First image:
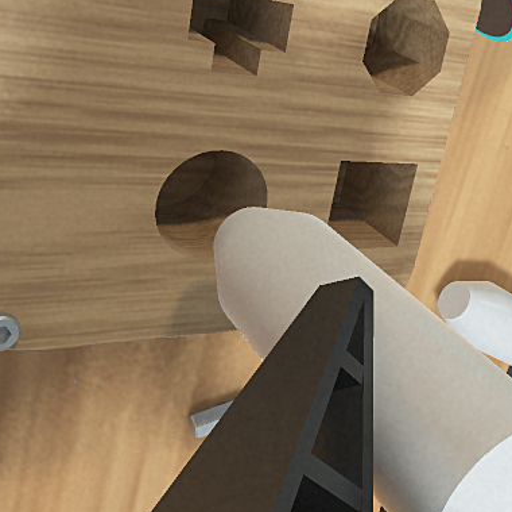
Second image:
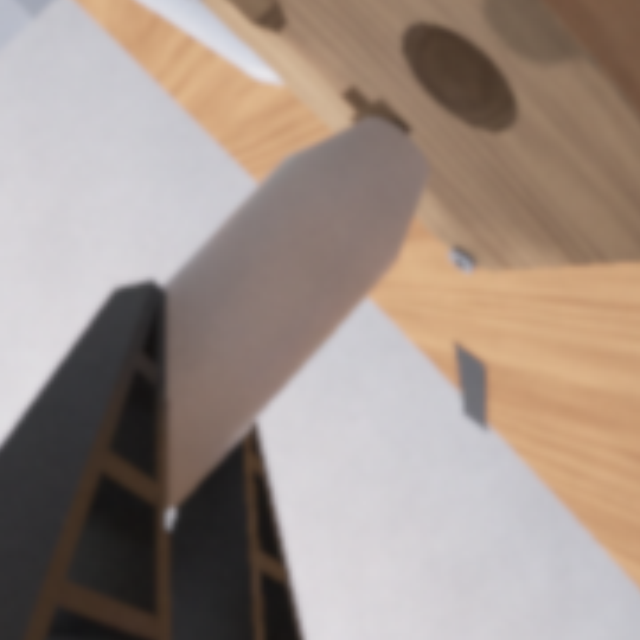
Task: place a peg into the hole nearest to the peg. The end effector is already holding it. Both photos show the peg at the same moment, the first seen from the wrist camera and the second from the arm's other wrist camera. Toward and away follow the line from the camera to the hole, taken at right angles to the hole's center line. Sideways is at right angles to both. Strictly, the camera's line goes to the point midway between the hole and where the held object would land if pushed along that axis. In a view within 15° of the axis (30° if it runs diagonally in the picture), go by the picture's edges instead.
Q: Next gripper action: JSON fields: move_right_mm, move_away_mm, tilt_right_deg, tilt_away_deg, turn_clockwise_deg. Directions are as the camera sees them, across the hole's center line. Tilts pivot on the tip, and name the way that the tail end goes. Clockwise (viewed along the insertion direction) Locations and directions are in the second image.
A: {"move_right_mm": 0.0, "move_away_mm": -0.1, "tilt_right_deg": 0, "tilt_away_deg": 0, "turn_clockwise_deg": 0}
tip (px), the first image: (247,240)
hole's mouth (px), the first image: (213,206)
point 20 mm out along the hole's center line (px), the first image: (259,251)
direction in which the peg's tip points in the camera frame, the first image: [-0.57, -0.42, 0.71]
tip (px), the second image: (396,148)
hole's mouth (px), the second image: (458,79)
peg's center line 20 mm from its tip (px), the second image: (304,249)
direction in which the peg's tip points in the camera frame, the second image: [0.68, -0.72, 0.15]
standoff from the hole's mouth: 15.3 mm
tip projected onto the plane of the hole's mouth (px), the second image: (458,79)
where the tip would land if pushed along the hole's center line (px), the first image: (213,205)
